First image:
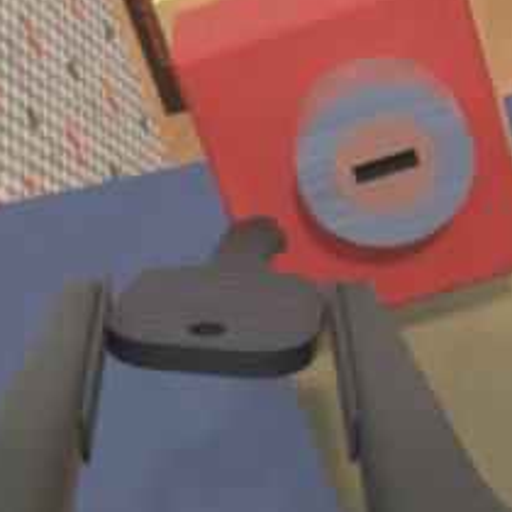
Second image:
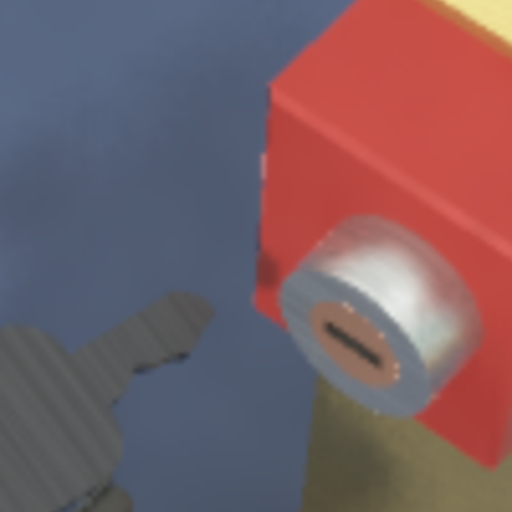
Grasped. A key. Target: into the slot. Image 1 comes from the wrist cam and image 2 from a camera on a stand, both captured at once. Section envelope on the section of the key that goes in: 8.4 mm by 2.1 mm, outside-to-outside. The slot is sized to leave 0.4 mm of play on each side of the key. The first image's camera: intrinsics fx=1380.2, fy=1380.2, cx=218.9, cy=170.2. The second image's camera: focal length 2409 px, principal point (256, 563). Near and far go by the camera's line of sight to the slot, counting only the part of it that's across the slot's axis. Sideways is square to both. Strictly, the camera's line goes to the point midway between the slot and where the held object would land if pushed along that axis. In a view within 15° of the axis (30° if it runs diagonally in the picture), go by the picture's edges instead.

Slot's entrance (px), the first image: (385, 166)
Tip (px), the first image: (265, 224)
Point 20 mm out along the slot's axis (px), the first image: (403, 227)
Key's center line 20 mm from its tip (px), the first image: (239, 277)
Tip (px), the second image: (207, 308)
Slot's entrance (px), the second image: (353, 344)
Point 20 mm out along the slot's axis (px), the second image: (256, 447)
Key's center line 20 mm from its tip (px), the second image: (91, 381)
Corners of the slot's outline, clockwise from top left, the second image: (326, 319), (382, 358), (380, 370), (325, 331)
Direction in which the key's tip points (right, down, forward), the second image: [0.72, -0.51, 0.47]
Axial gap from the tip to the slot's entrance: 0.0082 m
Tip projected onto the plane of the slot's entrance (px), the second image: (247, 268)
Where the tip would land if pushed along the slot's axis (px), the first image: (263, 199)

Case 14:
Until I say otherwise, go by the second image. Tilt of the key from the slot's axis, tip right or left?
Right

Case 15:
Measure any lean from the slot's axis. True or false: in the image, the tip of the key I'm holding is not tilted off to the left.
True

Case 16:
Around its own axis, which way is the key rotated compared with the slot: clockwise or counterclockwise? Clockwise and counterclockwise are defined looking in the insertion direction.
Clockwise

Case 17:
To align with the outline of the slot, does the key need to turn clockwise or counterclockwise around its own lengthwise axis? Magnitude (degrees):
19 degrees counterclockwise

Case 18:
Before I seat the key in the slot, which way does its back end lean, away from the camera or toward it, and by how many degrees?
Toward the camera, by 5 degrees.
